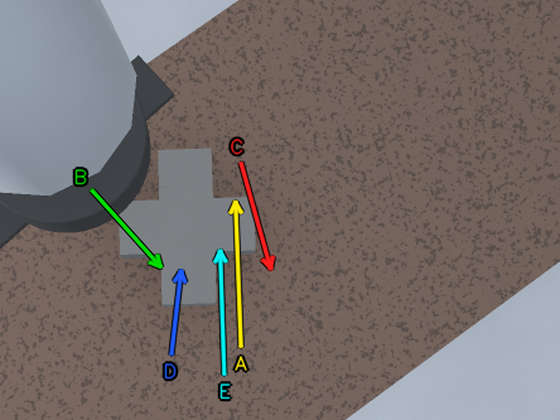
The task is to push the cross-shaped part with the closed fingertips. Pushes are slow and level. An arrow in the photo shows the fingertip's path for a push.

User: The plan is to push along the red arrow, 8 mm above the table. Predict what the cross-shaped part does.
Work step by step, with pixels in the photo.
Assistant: The push goes from (241, 163) to (270, 268).
In the photo, it goes mostly down.
The center of mass is at (187, 227).
The push's line passes right of the center of mass.
Pushing down, right of the center of mass, turns it clockwise.
Answer: It slides, and turns clockwise by about 45° (seen from above).
